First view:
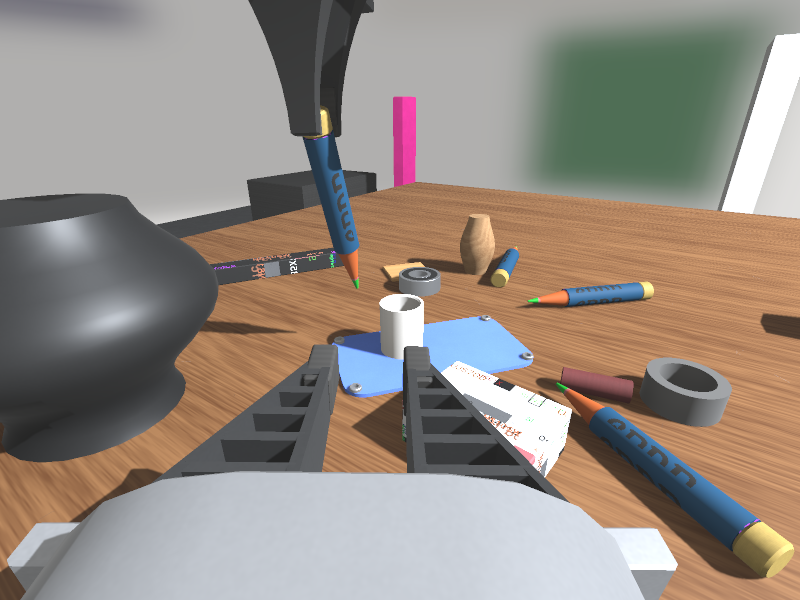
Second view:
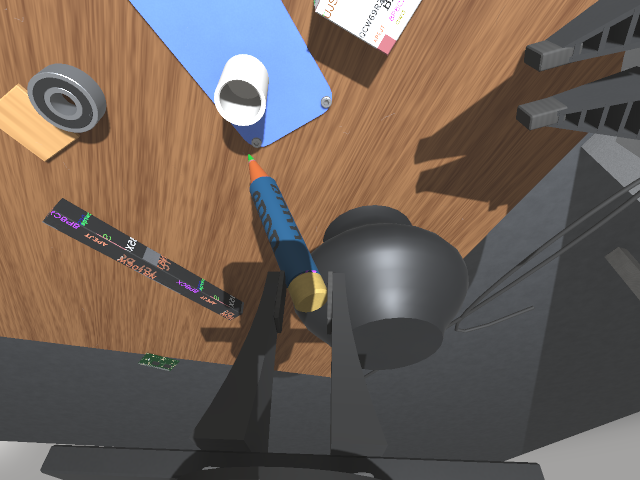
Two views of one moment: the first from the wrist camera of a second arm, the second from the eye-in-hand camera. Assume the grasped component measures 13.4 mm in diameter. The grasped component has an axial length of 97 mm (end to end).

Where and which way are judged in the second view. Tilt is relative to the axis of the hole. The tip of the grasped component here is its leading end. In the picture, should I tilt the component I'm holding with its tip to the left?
No

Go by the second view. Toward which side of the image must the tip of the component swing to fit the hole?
Right

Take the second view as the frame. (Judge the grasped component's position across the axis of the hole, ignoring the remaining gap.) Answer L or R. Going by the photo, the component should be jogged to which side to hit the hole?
L

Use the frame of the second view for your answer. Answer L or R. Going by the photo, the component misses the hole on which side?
R

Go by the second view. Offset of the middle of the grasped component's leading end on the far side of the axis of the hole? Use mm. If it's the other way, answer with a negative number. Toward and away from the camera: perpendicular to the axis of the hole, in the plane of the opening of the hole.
23.7

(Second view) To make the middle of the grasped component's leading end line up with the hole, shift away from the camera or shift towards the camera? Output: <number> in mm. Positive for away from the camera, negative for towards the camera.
-23.7
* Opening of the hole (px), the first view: [401, 302]
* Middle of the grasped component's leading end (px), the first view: [357, 288]
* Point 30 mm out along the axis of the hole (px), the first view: [401, 251]
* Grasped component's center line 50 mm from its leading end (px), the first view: [337, 210]
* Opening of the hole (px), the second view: [240, 102]
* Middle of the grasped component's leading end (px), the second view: [249, 155]
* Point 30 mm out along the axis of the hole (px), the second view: [232, 132]
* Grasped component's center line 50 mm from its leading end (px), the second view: [276, 217]
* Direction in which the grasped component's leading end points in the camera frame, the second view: [-0.36, -0.70, 0.62]
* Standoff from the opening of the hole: 7.3 mm
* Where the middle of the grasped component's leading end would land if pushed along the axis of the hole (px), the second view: [250, 148]
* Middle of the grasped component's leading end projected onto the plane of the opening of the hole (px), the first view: [357, 299]

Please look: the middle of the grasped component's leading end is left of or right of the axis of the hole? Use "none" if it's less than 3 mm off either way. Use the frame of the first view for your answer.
Left

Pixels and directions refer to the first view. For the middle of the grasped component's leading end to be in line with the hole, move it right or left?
Right
